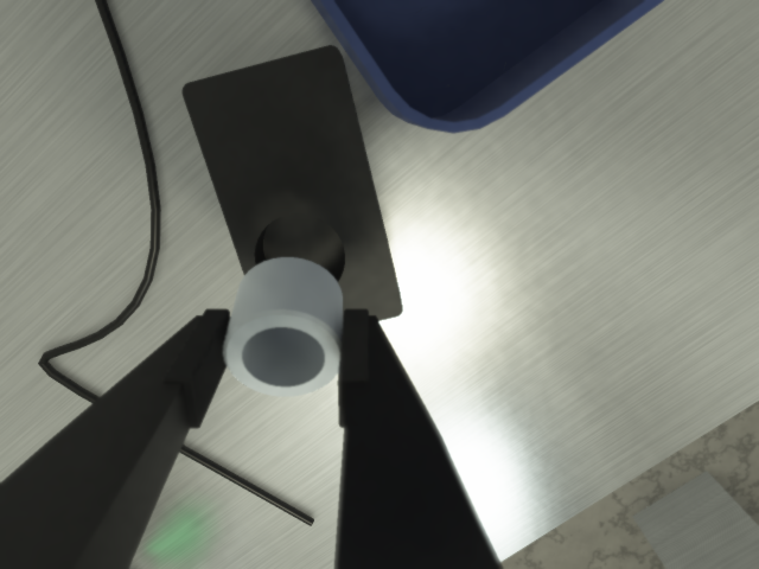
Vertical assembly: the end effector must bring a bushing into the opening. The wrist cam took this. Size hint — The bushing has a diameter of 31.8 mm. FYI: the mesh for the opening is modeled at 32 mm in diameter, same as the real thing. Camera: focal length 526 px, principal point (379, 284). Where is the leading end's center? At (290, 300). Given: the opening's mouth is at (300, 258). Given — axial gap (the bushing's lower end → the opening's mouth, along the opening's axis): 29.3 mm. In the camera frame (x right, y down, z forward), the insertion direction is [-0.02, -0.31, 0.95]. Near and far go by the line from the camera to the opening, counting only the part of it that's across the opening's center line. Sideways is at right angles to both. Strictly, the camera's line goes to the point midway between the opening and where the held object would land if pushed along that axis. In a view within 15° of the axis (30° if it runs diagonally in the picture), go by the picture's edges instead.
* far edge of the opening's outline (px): (283, 297)
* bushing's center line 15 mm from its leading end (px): (286, 333)
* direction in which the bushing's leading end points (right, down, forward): [-0.07, -0.59, 0.81]
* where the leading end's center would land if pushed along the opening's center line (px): (302, 272)
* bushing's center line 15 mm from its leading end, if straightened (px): (282, 319)
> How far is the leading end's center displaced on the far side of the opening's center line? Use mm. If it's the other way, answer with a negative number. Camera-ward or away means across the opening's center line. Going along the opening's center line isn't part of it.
4.6
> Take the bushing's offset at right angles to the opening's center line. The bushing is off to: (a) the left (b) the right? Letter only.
b
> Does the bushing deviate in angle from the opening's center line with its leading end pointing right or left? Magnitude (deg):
9.8° left
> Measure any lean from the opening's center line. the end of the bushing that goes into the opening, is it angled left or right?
left
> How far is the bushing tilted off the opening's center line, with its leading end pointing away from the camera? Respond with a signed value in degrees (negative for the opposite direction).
-15.1
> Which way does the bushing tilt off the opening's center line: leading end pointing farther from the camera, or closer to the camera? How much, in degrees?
15.1° closer
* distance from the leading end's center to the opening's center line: 5.4 mm
